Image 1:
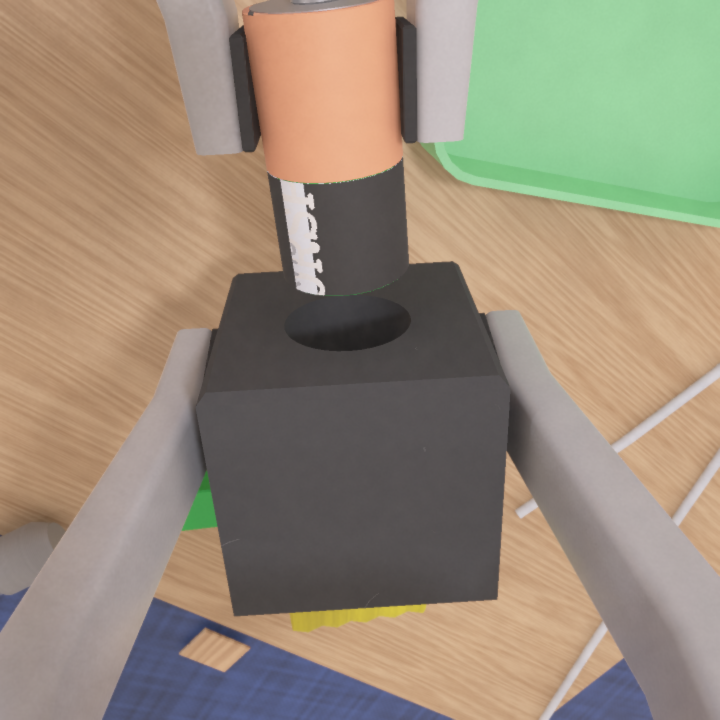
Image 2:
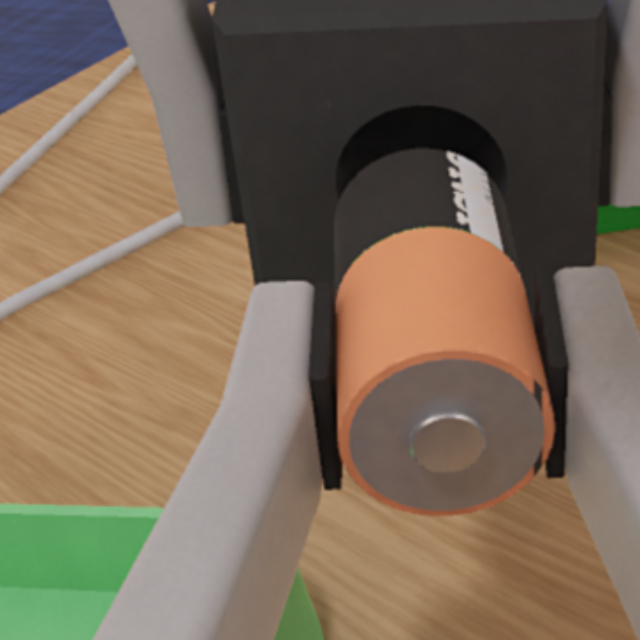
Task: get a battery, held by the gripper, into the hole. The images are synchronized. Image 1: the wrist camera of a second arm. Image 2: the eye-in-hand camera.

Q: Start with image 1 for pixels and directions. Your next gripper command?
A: Swing the battery's rear end 3 degrees right and 3 degrees to the far side, pivoting on its tip. Then guide it straight in.
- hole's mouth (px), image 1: (347,321)
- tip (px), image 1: (346,267)
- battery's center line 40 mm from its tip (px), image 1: (324,62)
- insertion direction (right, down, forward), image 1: [0.05, 0.87, 0.49]
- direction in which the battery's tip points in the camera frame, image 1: [0.09, 0.84, 0.54]
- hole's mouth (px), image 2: (421,181)
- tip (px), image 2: (420,225)
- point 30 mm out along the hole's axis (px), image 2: (426,296)
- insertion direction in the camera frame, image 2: [-0.05, -0.63, 0.77]
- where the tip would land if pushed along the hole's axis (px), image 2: (419,181)
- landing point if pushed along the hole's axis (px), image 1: (349,320)
